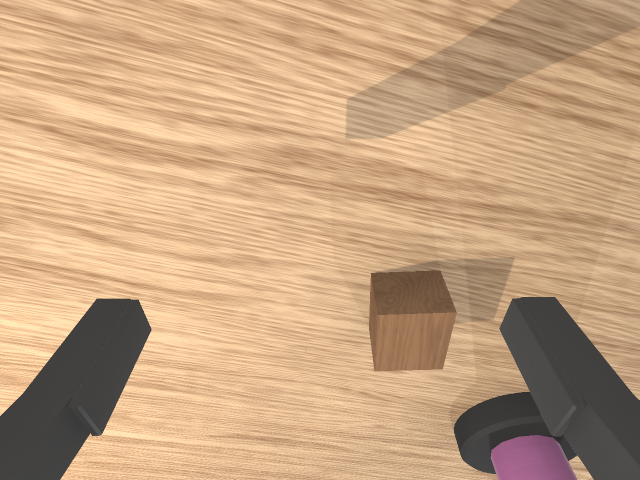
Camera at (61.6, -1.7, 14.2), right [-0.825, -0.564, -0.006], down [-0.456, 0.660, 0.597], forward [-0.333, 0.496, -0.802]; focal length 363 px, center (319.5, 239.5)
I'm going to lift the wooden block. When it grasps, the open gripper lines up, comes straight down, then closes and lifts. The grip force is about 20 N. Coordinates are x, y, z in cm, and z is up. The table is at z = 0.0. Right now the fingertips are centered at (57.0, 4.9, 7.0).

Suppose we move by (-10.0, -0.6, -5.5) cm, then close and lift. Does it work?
No.

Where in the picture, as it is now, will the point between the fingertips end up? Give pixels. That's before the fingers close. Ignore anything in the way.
(496, 301)

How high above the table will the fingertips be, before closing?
1.5 cm

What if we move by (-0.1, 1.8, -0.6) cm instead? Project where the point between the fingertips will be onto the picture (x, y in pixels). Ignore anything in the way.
(295, 332)

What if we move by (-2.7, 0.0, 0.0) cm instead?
(393, 346)

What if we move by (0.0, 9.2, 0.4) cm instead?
(195, 448)

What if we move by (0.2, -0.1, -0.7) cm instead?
(319, 291)

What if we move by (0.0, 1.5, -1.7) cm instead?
(300, 301)

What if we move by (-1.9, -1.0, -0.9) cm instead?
(393, 298)

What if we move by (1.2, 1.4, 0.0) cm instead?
(264, 324)

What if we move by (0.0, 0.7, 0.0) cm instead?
(311, 326)
